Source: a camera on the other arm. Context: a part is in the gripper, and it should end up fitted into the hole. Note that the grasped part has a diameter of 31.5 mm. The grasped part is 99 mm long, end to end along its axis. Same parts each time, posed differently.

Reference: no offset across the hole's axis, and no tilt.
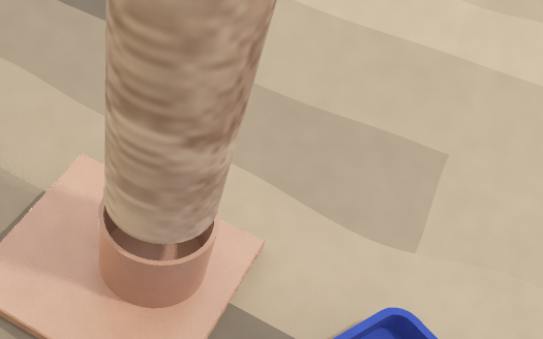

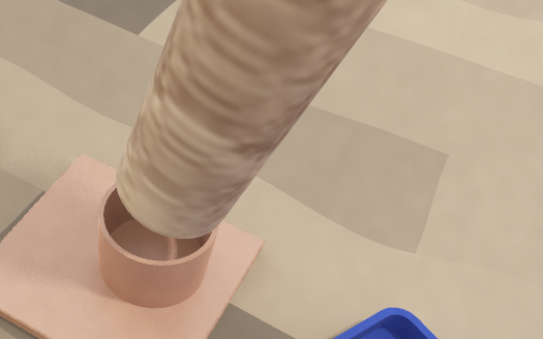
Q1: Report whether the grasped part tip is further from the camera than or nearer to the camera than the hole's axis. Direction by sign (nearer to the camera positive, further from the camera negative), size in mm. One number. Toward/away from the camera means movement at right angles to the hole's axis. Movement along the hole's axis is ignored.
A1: 0
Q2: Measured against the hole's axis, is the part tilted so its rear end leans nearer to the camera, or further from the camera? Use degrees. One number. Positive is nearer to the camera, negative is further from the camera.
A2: 3
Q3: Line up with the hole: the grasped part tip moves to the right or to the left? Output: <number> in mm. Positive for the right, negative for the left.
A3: -3
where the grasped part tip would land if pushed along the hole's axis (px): (168, 218)

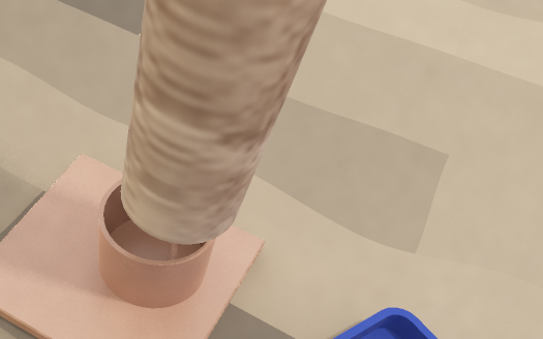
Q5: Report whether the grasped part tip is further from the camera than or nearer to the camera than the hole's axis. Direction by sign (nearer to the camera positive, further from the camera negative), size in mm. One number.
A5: 3
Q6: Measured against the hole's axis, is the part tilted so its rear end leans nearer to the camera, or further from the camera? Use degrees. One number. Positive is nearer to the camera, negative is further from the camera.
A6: 0
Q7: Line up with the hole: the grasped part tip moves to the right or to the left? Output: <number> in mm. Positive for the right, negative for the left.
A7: -5
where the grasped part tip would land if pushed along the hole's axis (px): (174, 224)

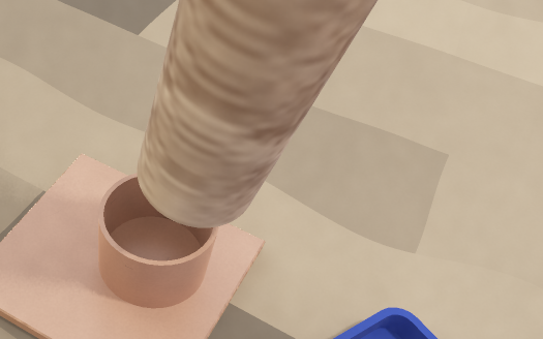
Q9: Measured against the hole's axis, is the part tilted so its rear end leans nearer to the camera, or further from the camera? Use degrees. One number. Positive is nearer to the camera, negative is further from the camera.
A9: 6
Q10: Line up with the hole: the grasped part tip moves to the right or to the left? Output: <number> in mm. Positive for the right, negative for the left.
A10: -8
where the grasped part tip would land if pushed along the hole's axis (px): (187, 216)

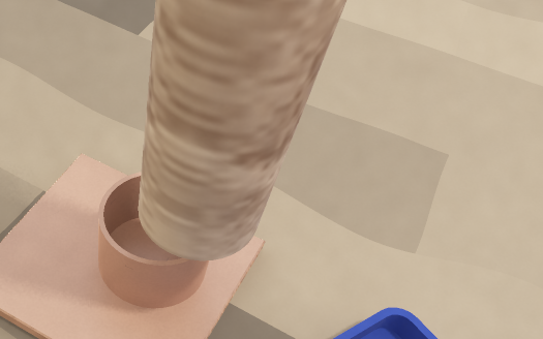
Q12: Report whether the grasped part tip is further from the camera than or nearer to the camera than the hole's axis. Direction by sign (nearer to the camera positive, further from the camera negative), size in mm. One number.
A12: 6
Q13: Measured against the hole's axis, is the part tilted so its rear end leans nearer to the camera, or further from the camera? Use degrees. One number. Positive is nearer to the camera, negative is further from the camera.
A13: 1
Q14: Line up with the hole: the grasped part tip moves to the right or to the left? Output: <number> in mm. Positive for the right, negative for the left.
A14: -10
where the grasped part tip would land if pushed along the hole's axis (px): (191, 237)

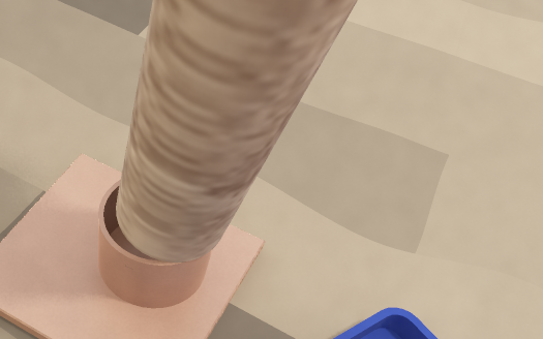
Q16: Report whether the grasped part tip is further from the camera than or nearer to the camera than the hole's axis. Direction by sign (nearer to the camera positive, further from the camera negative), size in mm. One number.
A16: 0
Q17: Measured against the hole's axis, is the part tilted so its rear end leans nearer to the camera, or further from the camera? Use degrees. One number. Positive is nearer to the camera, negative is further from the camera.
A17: 8
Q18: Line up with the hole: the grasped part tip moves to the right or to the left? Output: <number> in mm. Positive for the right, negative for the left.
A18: -3
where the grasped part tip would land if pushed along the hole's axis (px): (170, 218)

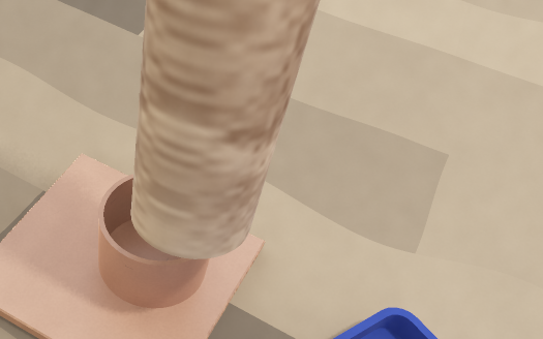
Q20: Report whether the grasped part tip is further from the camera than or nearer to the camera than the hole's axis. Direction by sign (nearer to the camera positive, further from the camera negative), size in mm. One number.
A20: 7
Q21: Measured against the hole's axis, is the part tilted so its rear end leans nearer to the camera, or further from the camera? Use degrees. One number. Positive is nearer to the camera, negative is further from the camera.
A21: -8
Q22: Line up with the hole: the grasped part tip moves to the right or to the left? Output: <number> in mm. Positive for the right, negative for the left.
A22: -9
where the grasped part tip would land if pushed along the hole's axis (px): (185, 239)
